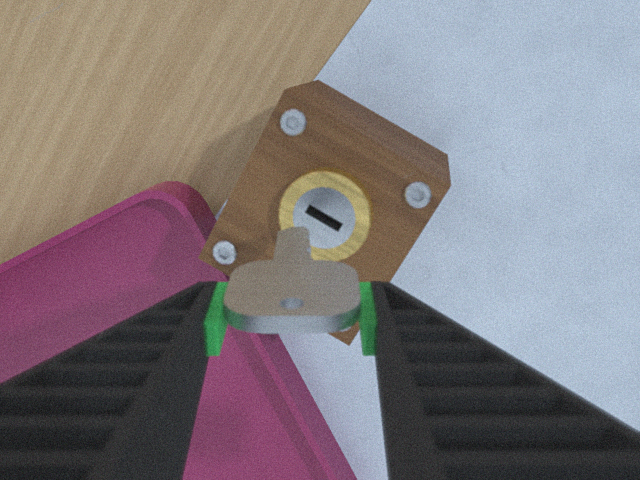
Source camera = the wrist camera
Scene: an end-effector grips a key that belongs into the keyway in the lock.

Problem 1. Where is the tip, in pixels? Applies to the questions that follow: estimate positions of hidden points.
(298,230)

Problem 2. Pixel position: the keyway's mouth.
(323,218)

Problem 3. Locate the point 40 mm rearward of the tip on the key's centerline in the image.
(291,317)

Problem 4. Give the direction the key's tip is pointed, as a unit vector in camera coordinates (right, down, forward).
[0.00, -0.36, 0.93]

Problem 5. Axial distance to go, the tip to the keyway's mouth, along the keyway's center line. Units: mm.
10.7 mm

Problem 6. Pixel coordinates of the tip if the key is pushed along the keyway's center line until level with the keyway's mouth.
(307,218)

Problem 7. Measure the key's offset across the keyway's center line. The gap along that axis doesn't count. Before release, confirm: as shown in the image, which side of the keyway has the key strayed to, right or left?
Left

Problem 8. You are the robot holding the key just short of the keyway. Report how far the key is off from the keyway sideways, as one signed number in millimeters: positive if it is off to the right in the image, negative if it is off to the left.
-3.8 mm

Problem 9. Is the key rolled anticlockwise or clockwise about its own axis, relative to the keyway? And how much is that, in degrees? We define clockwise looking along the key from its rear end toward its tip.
Anticlockwise, 28.4°

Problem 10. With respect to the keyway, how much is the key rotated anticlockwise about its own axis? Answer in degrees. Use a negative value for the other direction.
28.4

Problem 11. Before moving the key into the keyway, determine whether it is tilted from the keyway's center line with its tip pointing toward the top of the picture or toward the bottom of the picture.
Up

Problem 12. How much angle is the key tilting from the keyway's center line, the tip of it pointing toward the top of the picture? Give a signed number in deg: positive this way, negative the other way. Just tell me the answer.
4.9

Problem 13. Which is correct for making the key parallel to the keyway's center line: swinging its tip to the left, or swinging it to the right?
Right

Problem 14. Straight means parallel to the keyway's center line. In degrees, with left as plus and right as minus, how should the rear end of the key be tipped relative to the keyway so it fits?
+9.4°

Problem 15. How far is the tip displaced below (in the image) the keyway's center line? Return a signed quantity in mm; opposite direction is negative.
0.3
